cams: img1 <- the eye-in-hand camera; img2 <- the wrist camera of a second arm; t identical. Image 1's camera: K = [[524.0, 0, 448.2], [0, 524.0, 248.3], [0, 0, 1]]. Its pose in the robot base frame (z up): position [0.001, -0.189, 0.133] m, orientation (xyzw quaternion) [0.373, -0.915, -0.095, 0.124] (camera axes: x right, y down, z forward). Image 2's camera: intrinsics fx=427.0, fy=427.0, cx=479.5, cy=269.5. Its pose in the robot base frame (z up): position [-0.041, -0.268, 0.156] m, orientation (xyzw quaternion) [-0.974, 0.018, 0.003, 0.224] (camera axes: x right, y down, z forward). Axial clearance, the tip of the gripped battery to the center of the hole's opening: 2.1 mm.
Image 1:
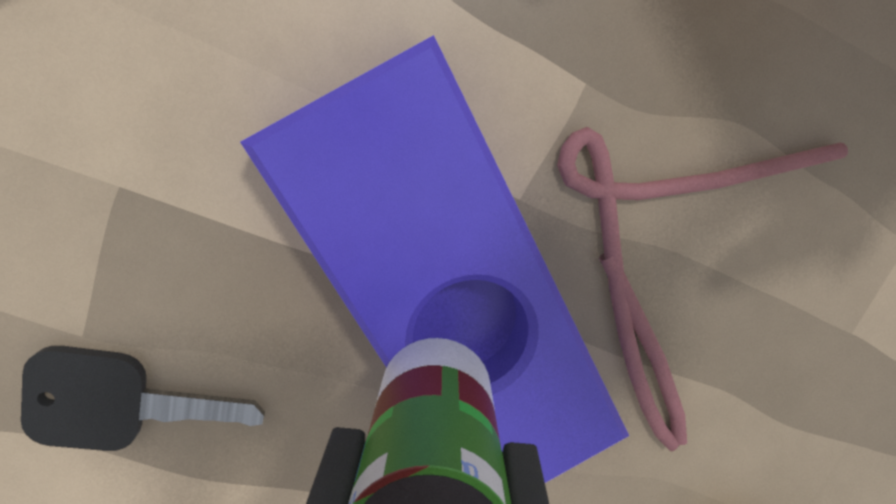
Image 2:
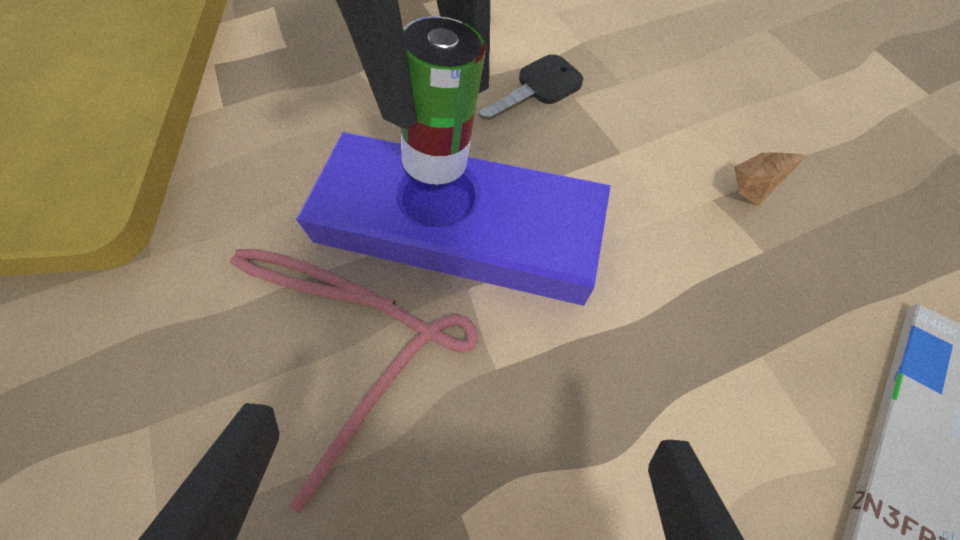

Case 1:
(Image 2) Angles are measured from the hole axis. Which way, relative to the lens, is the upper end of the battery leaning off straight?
Away from the lens

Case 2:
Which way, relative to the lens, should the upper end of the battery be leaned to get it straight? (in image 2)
Toward the lens

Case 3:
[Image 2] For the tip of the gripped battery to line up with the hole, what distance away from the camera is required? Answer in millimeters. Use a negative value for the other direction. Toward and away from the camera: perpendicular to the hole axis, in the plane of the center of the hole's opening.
-14.7

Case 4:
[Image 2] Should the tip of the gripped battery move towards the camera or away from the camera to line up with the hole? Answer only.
Towards
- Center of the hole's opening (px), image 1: (473, 339)
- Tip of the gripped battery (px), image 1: (436, 388)
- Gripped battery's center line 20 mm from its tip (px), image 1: (433, 434)
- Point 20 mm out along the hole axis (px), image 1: (492, 381)
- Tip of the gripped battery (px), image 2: (434, 159)
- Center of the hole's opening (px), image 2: (438, 192)
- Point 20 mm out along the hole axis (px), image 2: (432, 158)
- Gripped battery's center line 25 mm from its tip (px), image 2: (438, 108)
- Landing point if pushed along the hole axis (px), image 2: (435, 163)
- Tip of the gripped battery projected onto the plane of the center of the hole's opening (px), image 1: (434, 384)
